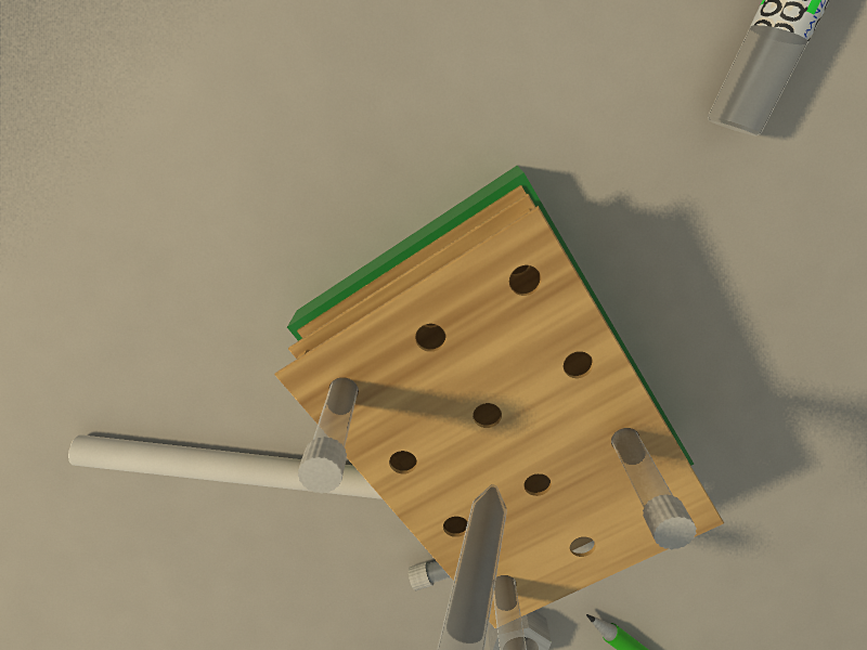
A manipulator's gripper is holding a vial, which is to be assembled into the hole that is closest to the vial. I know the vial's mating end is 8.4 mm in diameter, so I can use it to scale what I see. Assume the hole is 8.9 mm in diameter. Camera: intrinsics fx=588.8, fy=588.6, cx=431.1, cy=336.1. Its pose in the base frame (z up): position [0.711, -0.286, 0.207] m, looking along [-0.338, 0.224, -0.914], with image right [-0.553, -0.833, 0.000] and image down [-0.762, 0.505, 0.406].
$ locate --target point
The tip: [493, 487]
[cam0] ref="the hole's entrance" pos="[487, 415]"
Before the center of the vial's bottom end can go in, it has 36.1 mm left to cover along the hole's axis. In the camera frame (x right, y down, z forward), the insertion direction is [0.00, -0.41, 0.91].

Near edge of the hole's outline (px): [485, 403]
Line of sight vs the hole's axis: 32 deg
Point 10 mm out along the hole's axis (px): [490, 433]
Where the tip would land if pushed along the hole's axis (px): [482, 412]
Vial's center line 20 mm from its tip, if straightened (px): [502, 545]
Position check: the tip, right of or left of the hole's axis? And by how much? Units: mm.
1 mm left
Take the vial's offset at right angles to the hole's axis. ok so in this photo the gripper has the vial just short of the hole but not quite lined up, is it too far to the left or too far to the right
too far to the left
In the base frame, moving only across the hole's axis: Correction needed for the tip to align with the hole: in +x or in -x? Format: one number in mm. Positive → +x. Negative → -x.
-2
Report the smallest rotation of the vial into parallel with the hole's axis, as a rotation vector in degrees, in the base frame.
[12, -5, 0]
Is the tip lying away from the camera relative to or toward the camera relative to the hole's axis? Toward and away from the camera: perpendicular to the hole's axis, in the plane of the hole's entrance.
Toward
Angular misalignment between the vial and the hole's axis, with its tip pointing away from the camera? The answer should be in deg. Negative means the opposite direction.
-1
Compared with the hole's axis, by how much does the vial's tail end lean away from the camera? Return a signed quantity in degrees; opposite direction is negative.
1
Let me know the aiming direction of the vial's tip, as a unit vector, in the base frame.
[-0.08, -0.22, -0.97]
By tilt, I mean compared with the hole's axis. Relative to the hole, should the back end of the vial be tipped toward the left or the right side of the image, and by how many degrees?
Toward the right side, 13 degrees
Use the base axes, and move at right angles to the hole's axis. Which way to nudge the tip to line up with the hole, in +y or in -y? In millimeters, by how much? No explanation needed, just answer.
1 mm -y
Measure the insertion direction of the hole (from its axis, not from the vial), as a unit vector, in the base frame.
[0.00, 0.00, -1.00]
